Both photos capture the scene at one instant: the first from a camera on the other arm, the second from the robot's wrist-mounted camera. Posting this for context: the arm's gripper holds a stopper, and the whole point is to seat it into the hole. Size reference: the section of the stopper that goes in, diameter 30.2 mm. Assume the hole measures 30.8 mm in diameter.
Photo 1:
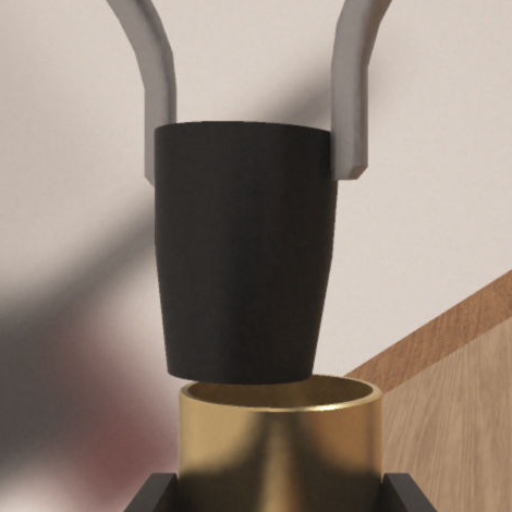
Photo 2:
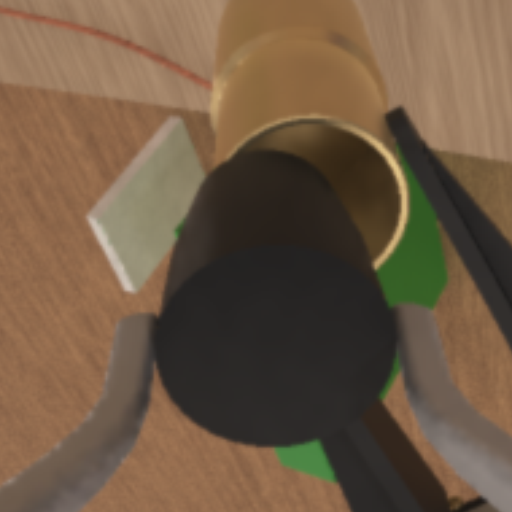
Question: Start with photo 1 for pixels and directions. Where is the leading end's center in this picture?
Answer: (240, 372)
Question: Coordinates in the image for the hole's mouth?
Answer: (280, 388)
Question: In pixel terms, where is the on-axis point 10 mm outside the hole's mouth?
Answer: (280, 328)
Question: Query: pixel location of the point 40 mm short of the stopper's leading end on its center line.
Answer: (248, 139)
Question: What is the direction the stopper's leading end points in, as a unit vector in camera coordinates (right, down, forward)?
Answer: [-0.03, 1.00, -0.02]
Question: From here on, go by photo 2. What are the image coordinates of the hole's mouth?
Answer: (310, 209)
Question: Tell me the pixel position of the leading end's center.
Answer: (265, 217)
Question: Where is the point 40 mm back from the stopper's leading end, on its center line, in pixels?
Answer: (276, 350)
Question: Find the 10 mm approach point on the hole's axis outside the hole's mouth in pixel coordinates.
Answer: (313, 237)
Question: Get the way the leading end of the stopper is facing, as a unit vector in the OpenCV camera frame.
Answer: [-0.04, -0.45, 0.89]
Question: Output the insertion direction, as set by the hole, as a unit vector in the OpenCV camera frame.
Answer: [-0.02, -0.47, 0.88]
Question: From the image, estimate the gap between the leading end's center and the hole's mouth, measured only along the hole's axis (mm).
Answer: 2.0 mm
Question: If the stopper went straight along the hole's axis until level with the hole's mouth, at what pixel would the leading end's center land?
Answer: (265, 212)
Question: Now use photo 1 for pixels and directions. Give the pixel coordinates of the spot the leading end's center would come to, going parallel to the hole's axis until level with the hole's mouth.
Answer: (240, 384)
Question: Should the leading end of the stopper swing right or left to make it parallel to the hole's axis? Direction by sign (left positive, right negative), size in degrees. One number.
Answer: -2
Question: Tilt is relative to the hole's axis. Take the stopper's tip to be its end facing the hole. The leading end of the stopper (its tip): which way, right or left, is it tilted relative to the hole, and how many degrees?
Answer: Left, 2°
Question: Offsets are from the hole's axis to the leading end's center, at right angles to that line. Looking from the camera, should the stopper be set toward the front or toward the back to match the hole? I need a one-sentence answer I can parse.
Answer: It should be set toward the front.
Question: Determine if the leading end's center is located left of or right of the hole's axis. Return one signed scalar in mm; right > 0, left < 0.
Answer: -6.8
